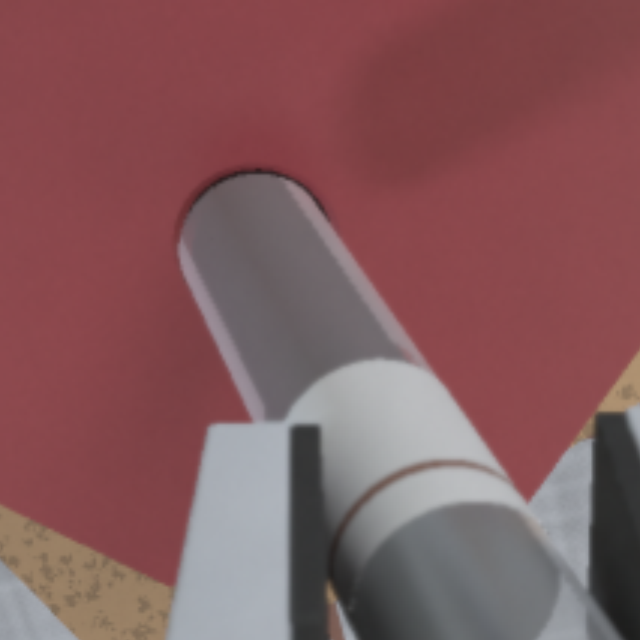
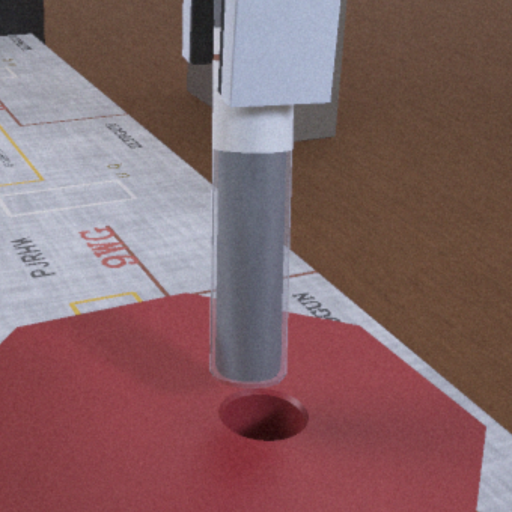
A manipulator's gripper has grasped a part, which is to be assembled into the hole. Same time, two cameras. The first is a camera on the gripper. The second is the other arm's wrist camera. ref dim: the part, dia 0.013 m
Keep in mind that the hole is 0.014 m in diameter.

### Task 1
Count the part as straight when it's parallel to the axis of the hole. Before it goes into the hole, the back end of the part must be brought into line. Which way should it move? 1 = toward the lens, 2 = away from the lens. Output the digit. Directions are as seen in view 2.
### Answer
1

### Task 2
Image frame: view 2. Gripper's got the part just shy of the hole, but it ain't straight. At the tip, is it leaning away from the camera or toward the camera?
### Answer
Toward

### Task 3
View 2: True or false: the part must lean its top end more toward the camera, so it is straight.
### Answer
True

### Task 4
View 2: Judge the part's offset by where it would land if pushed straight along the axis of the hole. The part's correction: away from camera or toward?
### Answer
Away from the camera.

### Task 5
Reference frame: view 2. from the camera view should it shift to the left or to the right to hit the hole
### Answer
to the right

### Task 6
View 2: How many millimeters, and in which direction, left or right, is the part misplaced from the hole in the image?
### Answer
3 mm, left

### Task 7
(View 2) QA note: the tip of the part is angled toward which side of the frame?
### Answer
Right

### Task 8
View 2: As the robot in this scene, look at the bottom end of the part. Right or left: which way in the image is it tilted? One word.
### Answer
right

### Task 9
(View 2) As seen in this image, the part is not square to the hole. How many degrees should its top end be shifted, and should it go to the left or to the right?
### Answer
2.3 degrees, to the right
